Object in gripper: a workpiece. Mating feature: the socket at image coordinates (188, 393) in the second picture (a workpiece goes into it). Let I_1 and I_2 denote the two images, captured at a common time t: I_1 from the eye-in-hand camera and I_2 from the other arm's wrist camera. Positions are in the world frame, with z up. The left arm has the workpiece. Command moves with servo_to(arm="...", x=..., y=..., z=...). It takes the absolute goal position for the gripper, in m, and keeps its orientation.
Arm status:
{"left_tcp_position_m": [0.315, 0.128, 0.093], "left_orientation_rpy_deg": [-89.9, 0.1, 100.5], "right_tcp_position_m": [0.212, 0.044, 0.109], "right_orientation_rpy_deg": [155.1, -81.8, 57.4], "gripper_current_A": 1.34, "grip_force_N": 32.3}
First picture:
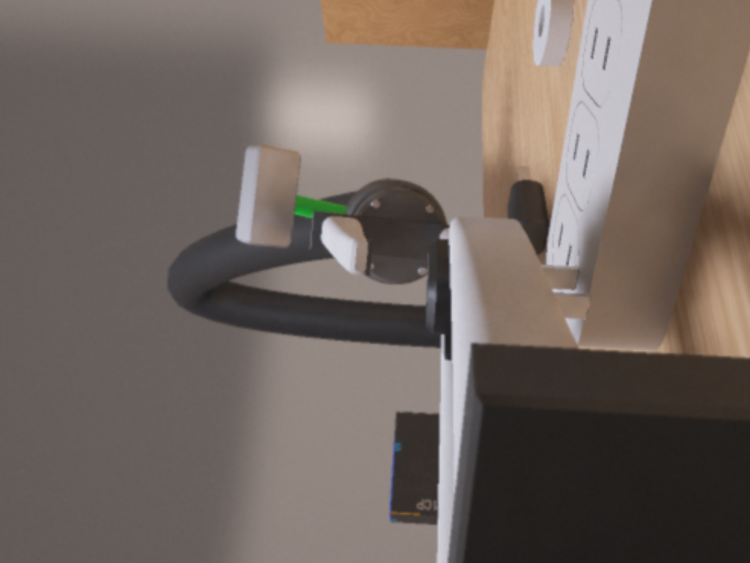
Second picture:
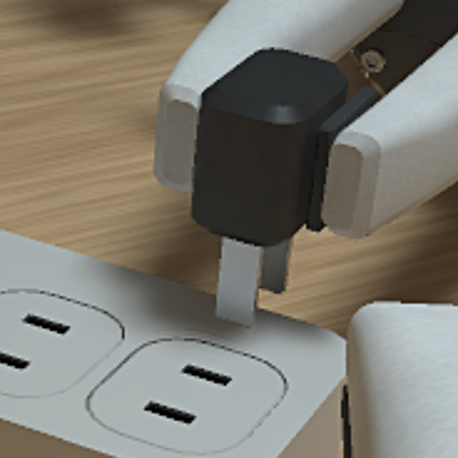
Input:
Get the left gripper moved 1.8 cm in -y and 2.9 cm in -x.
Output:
servo_to(arm="left", x=0.286, y=0.110, z=0.093)

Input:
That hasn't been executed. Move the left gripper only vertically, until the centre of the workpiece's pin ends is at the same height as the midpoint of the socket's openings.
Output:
servo_to(arm="left", x=0.315, y=0.128, z=0.092)
